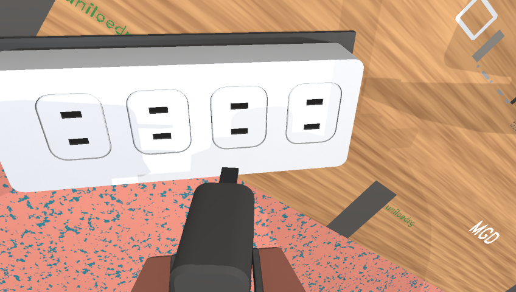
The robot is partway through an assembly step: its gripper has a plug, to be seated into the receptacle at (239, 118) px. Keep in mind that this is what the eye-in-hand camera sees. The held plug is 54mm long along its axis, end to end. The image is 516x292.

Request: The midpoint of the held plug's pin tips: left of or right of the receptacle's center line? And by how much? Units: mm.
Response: 9 mm left
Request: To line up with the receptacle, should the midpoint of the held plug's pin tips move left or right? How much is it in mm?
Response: 9 mm right
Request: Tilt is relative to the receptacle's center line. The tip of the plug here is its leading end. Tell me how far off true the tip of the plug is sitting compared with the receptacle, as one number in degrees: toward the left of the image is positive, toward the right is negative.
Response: -11°
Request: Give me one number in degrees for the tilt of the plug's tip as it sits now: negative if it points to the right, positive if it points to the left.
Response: -11°
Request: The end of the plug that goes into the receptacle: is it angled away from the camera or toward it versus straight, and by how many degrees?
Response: Away from the camera, 2°
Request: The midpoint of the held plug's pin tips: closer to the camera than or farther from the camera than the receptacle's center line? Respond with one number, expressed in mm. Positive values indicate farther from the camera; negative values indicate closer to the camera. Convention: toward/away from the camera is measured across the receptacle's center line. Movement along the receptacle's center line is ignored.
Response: 10
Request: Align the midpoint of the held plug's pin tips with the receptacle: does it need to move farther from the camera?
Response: no
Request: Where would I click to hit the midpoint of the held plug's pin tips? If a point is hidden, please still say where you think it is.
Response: (230, 181)
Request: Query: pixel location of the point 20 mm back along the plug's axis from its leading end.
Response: (225, 217)
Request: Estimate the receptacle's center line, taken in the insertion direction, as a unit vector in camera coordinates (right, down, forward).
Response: [-0.18, -0.53, 0.83]
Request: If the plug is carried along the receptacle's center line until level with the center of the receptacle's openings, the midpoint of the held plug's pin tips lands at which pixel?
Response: (223, 141)
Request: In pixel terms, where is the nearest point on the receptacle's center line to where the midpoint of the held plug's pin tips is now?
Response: (249, 156)
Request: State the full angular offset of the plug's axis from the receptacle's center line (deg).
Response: 12
